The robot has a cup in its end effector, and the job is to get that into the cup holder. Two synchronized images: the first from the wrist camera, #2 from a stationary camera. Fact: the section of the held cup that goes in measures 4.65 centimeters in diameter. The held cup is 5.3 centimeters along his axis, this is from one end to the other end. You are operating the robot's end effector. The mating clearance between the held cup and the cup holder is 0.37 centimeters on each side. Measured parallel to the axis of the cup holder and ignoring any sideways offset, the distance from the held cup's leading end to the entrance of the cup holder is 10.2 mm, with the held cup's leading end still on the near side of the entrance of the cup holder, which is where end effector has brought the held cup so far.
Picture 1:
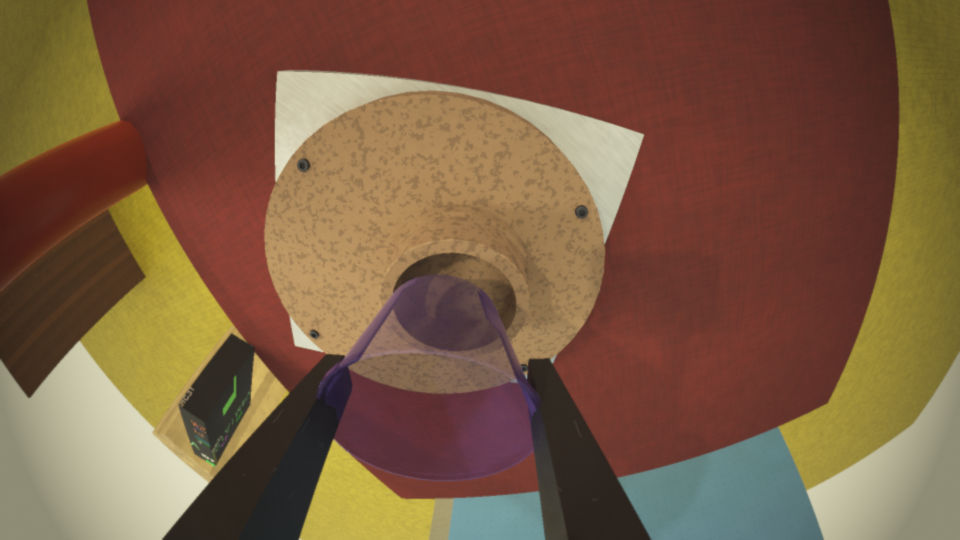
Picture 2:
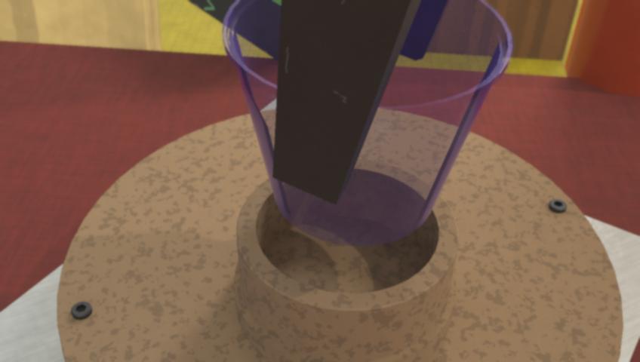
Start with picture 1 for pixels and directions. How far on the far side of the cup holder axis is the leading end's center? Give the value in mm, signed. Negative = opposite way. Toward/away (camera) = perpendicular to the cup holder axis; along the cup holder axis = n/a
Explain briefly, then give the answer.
Picture 1: leading end at (441, 322), cup holder at (453, 307)
Picture 2: leading end at (353, 189), cup holder at (347, 224)
Let g be the gap along the axis, d the offset away from picture 1's camera, and s the offset to the right in picture 1
s ≈ -4.5 mm
In picture 1 it looks 6.8 mm out along the axis: 0.62 g + 0.78 d + 0.02 s = 6.8
In picture 2 it looks 1.4 mm across the axis (right is positive): -0.89 d - 0.45 s = 1.4
Solving: g = 10.2 mm, d = 0.7 mm
Answer: 0.7

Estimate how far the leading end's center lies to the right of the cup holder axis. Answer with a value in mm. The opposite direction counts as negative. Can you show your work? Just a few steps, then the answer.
Leading end at (441, 322), cup holder at (453, 307)
Gap along the axis ≈ 10.2 mm
Pushed straight in, it lands at (443, 307)
Its miss has a component of 10.6 px to the left
Scale that way ≈ 2.33 px/mm
Offset = 10.6 / 2.33 = 4.5 mm
Answer: -4.5

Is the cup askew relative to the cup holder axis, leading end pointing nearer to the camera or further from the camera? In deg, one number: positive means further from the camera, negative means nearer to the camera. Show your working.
If it were straight, the cup would be seen about 41° from end-on
It's seen about 40° from end-on
Its tail end leans 41 - 40 = 1° nearer to the camera, so its leading end points further from the camera
Answer: 1

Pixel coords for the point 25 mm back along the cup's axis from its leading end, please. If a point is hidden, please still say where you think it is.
(435, 367)

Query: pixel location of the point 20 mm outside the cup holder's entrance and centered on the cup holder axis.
(450, 339)

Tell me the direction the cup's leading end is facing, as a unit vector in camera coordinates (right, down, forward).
[-0.01, -0.52, 0.86]

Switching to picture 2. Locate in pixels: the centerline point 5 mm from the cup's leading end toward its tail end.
(354, 175)

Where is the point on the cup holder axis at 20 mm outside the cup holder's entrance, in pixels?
(349, 171)

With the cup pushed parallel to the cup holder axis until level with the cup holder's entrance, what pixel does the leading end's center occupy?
(352, 215)
